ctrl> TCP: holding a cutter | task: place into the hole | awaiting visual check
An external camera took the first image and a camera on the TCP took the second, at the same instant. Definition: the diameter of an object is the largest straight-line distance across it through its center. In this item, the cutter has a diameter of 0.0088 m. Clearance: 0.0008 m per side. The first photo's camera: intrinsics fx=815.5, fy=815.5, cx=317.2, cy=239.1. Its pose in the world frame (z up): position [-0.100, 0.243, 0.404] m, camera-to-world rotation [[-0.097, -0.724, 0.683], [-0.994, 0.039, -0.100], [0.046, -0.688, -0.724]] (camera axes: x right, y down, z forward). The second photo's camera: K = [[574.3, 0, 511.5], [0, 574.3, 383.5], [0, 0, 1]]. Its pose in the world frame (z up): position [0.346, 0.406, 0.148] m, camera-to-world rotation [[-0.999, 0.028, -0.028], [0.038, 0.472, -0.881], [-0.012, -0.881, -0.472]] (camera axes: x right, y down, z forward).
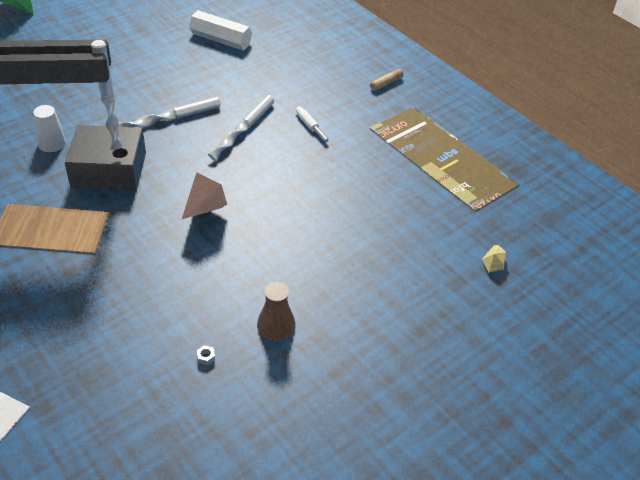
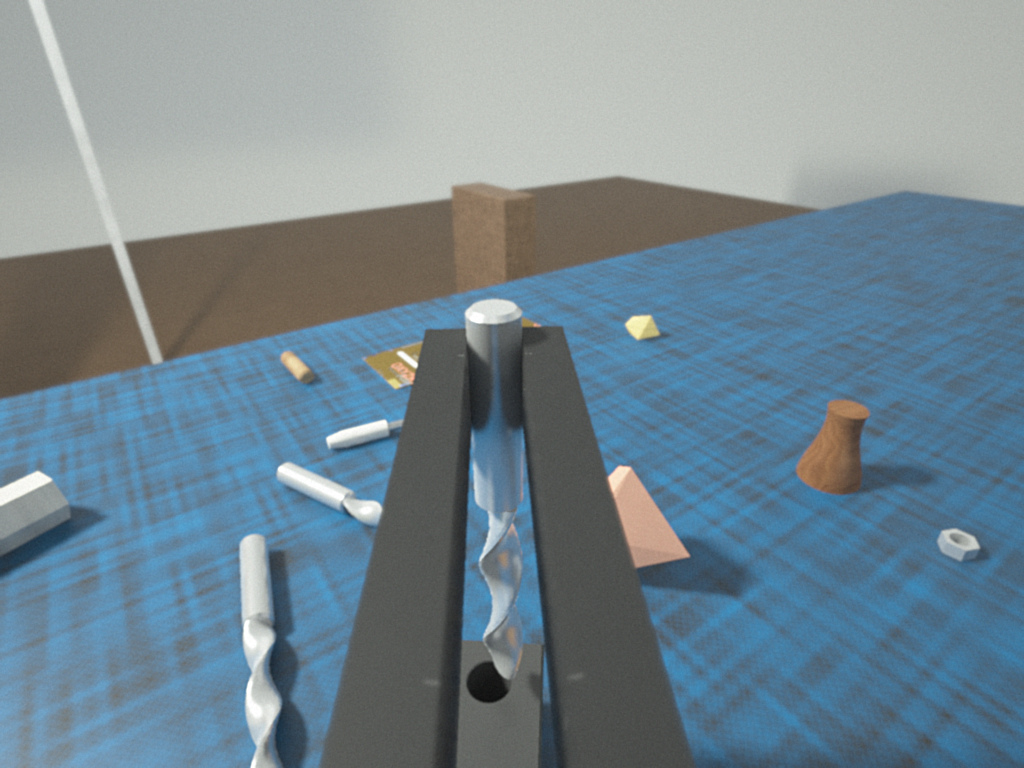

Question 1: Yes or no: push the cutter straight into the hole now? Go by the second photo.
No. Shift the cutter 3 mm to the left and 1 mm further from the camera. Then push it straight in.
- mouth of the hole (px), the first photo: (120, 153)
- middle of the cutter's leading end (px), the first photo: (116, 147)
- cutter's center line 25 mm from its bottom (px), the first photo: (111, 118)
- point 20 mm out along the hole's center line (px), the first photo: (116, 130)
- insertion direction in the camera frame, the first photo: [-0.05, 0.69, 0.72]
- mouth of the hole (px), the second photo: (489, 680)
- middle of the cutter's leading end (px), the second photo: (503, 663)
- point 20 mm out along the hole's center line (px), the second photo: (486, 621)
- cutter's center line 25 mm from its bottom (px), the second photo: (501, 582)
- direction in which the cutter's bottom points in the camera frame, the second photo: [0.01, 0.88, 0.47]
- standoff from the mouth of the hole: 8 mm
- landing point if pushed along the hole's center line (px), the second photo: (504, 685)
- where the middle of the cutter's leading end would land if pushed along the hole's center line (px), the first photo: (117, 156)
